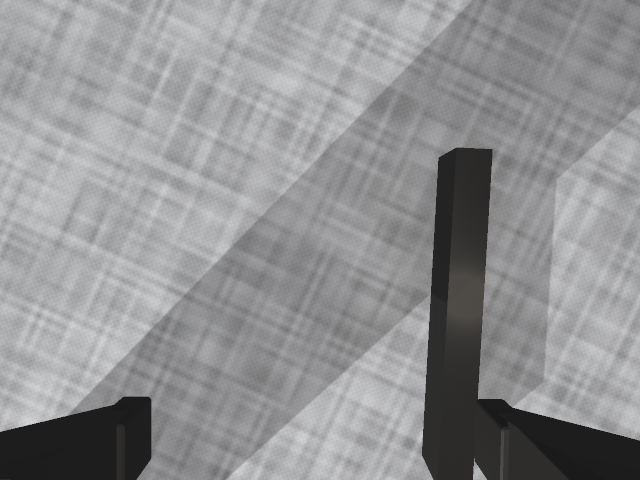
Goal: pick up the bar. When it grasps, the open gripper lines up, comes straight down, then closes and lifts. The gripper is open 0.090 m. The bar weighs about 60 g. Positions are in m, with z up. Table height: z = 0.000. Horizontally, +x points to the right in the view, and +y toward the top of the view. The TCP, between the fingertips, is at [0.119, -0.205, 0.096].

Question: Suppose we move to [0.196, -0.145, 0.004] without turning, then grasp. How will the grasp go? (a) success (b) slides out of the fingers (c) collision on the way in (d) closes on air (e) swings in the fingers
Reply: a
